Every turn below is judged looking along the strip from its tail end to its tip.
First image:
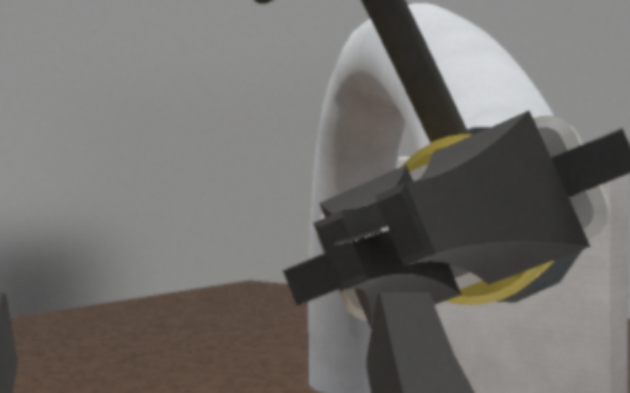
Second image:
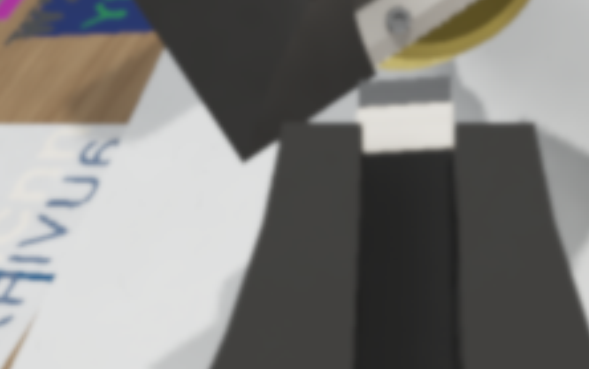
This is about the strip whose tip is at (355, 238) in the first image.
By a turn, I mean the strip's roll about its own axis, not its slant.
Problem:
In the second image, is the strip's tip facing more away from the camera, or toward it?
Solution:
away
